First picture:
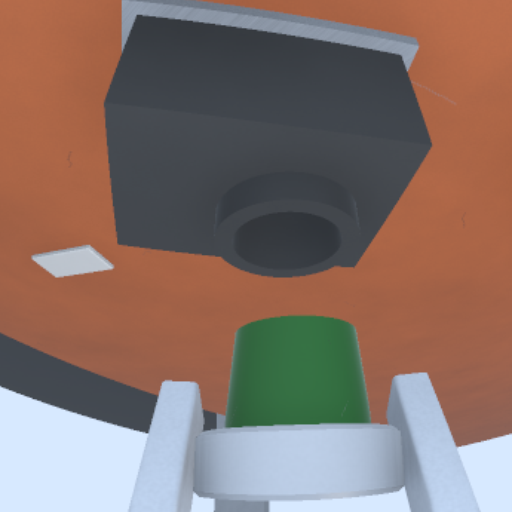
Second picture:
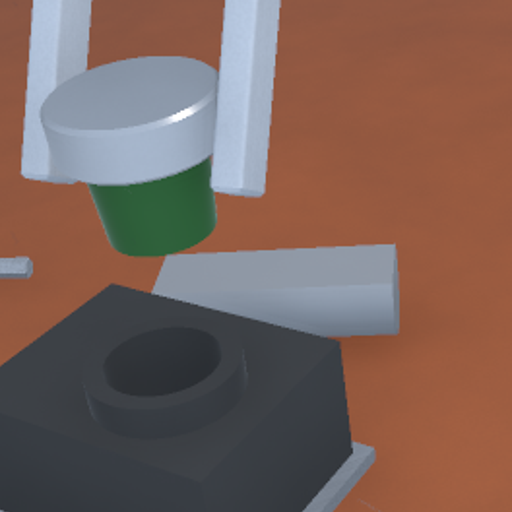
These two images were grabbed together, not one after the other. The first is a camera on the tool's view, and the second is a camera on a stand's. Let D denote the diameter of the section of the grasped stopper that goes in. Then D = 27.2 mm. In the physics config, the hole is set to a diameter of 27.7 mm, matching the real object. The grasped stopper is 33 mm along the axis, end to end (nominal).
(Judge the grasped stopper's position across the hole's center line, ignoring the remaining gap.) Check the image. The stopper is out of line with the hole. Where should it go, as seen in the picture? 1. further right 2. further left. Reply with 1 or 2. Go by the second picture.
2
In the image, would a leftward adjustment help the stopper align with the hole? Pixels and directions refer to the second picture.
Yes
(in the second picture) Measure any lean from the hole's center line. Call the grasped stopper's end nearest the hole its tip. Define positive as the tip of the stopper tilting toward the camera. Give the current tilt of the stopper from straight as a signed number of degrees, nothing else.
-2
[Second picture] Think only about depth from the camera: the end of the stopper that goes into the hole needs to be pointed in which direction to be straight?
Toward the camera
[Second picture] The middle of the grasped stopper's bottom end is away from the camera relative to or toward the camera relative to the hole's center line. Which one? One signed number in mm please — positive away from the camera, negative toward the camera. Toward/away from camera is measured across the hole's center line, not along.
8.5
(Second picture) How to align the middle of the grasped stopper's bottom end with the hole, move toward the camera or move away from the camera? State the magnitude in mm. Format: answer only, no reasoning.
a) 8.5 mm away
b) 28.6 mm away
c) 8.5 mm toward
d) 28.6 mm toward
c
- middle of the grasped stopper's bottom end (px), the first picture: [295, 335]
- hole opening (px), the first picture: [287, 243]
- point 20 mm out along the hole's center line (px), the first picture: [289, 316]
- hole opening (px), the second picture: [162, 360]
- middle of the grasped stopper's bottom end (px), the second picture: [163, 227]
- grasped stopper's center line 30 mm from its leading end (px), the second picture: [133, 104]
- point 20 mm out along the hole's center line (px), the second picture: [146, 285]
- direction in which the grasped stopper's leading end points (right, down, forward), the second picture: [0.12, 0.81, 0.57]
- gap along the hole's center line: 28.9 mm
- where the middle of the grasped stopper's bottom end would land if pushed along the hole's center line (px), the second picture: [185, 335]
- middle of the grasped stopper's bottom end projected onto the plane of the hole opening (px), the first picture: [291, 219]
